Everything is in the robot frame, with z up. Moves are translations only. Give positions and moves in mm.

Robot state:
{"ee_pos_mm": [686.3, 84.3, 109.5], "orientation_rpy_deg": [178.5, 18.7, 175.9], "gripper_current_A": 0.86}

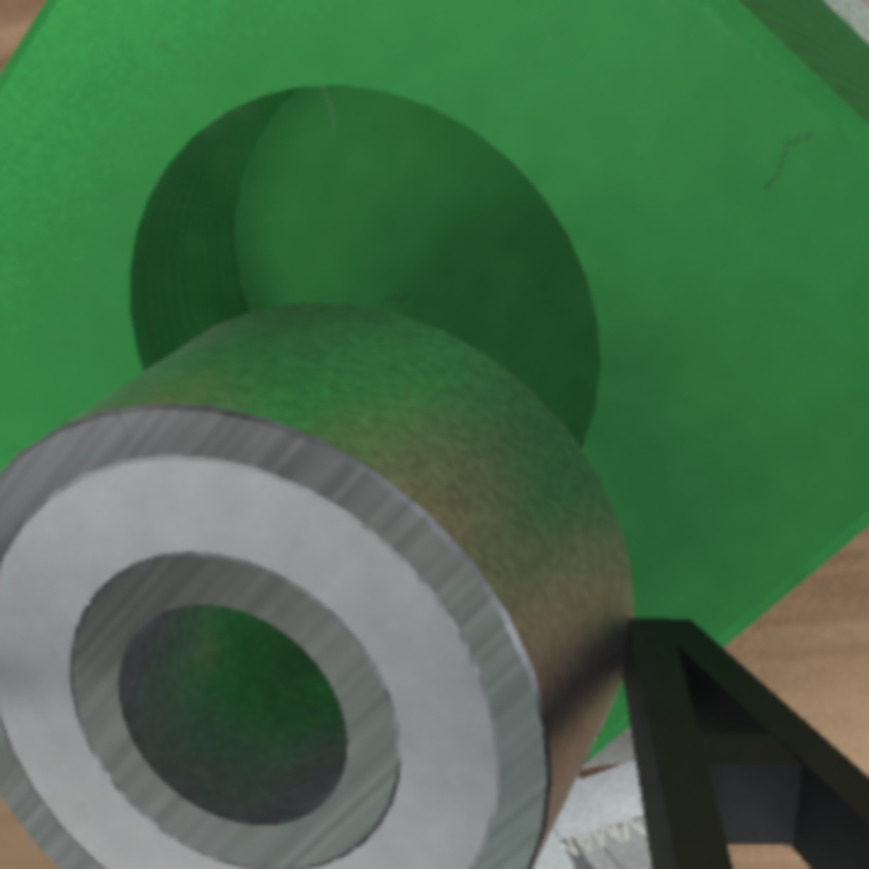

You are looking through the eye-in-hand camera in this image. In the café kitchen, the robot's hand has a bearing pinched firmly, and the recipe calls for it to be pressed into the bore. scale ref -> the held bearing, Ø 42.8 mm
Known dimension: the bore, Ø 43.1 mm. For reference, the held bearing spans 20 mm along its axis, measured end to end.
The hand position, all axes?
[686.3, 84.3, 109.5]
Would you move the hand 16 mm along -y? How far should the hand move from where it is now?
[0.0, -16.0, 0.0]
